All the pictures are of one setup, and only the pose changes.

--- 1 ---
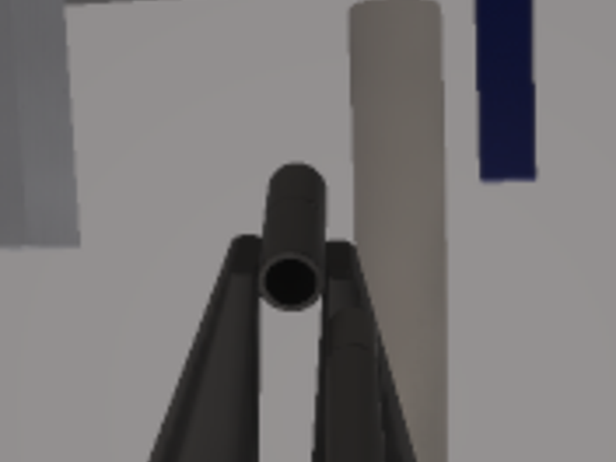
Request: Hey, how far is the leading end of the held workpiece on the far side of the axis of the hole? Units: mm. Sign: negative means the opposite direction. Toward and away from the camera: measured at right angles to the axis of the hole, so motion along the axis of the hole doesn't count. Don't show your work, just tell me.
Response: 3.0
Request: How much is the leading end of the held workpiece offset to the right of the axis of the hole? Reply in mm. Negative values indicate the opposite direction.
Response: 10.9
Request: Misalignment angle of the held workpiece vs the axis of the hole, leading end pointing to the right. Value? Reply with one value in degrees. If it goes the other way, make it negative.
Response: 0
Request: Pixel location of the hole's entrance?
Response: (290, 282)
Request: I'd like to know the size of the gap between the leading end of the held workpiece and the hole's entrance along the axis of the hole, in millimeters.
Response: 10.4 mm

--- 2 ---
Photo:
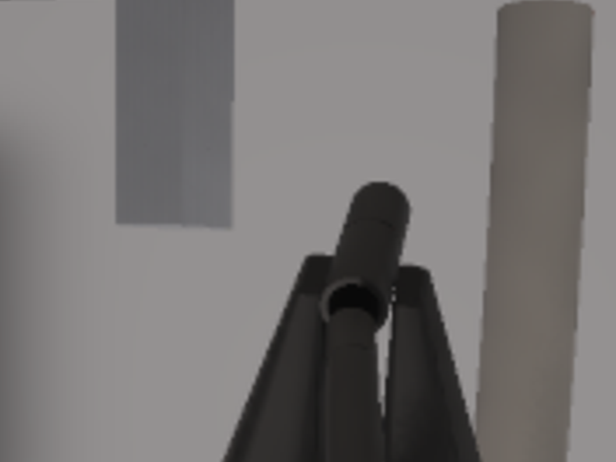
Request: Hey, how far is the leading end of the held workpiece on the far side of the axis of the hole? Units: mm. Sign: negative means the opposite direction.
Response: 2.1
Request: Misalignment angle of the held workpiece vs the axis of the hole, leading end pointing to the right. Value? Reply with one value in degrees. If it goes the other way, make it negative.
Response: -8
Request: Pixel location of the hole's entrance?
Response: (353, 308)
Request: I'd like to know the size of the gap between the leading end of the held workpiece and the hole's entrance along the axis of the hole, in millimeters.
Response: 2.8 mm

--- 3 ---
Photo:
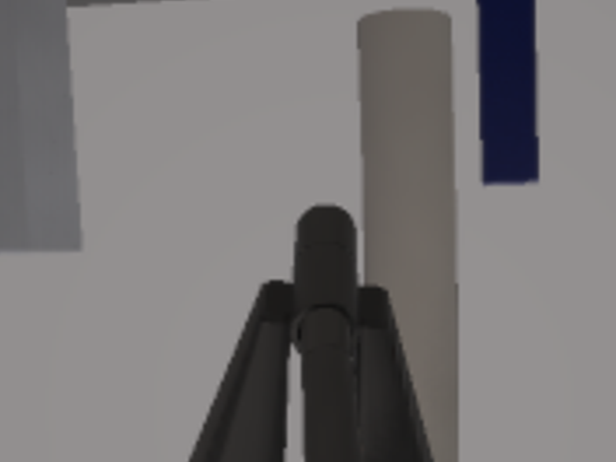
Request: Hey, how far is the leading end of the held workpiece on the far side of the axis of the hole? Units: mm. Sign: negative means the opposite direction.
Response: -1.4
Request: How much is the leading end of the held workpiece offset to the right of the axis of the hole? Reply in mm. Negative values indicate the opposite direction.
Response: 0.1
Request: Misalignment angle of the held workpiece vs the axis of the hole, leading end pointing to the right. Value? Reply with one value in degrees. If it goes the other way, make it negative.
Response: -2
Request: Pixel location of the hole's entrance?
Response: (324, 333)
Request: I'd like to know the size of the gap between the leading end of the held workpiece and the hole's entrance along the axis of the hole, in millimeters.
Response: 0.3 mm

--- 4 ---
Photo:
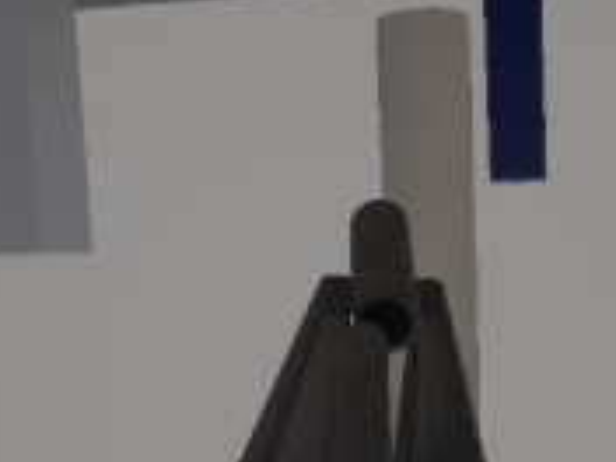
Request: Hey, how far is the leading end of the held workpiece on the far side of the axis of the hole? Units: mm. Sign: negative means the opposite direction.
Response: -0.4
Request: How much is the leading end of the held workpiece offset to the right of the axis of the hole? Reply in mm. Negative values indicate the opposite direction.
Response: -4.4
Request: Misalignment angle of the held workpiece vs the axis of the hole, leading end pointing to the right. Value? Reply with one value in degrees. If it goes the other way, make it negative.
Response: 1
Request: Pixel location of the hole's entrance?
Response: (386, 324)
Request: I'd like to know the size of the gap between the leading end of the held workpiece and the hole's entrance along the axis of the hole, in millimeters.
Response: 6.0 mm

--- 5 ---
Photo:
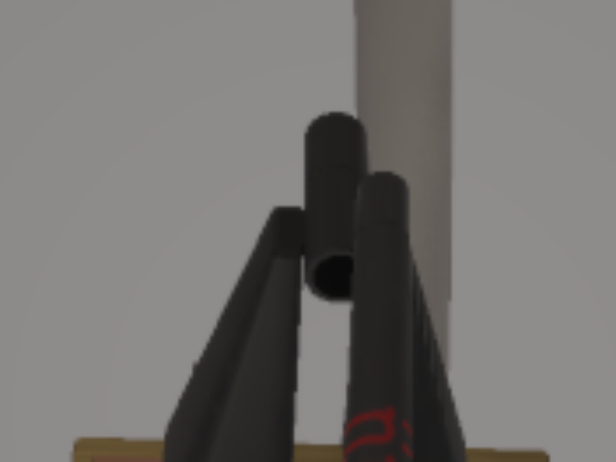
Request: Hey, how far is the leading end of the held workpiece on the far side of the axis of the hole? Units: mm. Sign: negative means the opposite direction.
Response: -18.2
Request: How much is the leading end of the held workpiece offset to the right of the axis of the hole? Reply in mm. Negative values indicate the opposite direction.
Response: 7.9
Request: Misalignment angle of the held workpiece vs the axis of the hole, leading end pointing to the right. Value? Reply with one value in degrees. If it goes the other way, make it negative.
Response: 3
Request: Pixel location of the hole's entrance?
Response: (340, 277)
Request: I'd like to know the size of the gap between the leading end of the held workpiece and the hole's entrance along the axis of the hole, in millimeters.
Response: 1.2 mm

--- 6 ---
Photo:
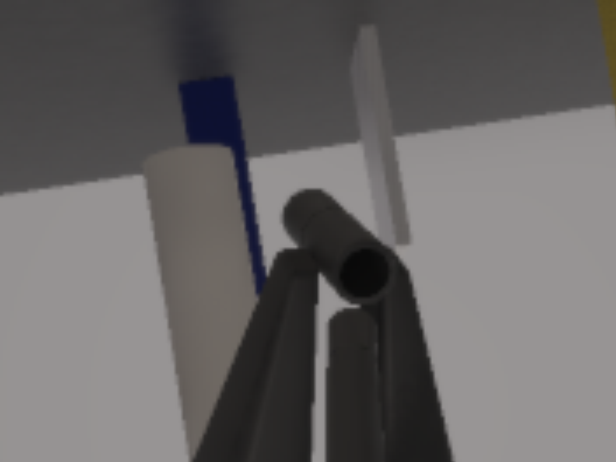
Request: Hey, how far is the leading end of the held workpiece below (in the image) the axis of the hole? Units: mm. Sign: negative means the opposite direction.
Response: 5.4
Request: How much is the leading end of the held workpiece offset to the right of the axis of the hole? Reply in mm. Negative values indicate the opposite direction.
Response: -5.9
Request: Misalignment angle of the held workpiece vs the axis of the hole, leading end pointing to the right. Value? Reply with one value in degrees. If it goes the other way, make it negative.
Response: 14
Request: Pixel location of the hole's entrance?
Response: (364, 273)
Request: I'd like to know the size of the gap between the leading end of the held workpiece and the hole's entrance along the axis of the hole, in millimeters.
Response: 12.4 mm

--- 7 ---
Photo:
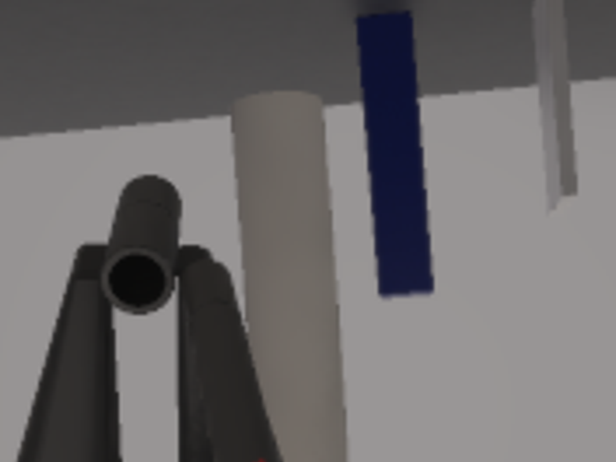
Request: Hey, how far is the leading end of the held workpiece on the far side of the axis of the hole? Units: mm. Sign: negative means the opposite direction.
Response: -2.1
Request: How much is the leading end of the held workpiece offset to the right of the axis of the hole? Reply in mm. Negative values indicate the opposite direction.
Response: 11.1
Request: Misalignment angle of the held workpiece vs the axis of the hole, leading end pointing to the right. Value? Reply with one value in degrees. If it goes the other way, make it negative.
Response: -8
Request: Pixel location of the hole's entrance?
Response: (137, 280)
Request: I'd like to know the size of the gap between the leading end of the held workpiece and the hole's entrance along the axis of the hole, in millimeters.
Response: 0.9 mm

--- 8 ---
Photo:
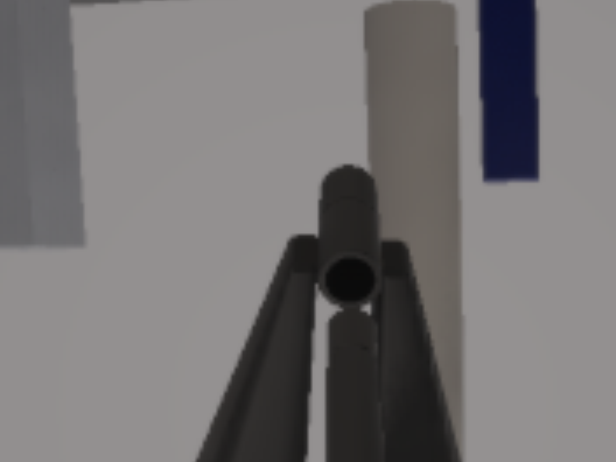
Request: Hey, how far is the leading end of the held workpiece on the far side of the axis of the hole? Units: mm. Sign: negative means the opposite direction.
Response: 0.0
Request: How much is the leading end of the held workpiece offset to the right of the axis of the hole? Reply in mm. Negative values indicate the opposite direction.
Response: 0.0
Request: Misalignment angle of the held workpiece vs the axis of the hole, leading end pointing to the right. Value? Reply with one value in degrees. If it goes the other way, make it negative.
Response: 0
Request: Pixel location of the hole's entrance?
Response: (350, 280)
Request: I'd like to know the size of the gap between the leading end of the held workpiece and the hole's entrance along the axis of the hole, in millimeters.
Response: 18.0 mm
